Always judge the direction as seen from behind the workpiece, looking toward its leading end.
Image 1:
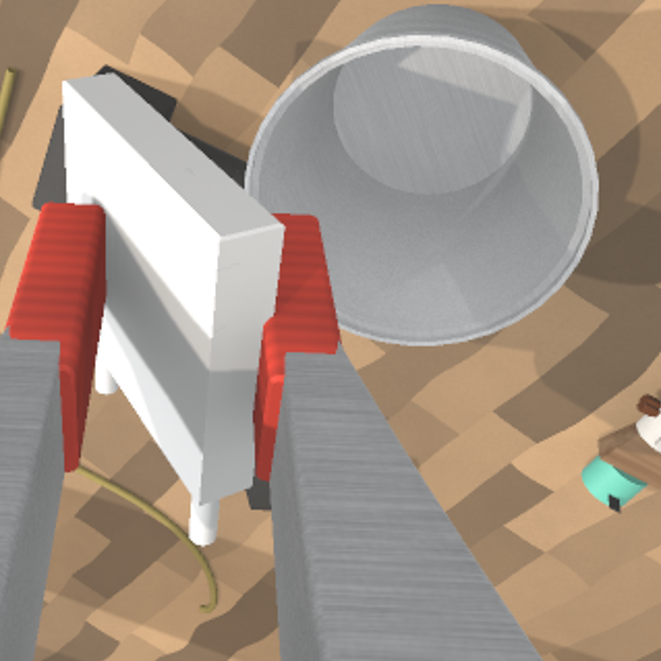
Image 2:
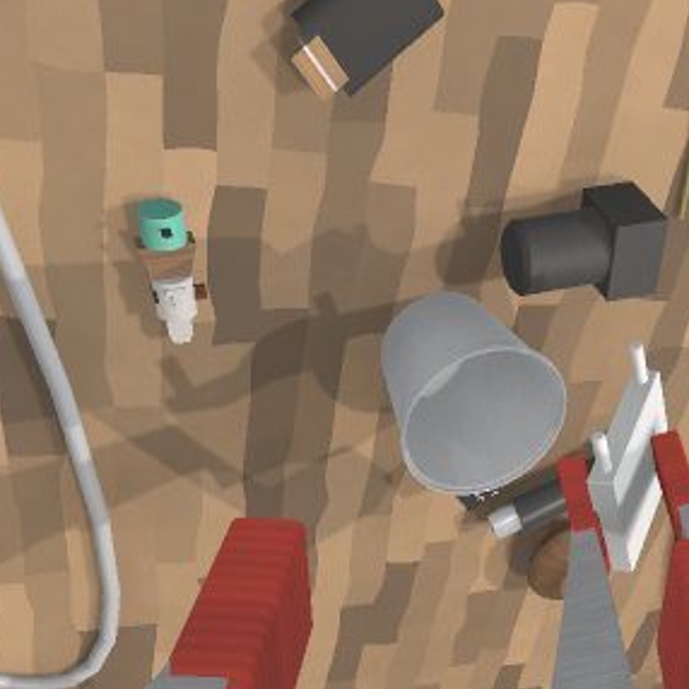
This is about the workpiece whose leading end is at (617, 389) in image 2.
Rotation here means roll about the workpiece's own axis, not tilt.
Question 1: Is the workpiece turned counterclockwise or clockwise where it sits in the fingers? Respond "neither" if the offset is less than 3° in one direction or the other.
counterclockwise

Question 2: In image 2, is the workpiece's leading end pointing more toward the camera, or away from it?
toward

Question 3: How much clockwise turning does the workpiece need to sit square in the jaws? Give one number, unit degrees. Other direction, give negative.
28
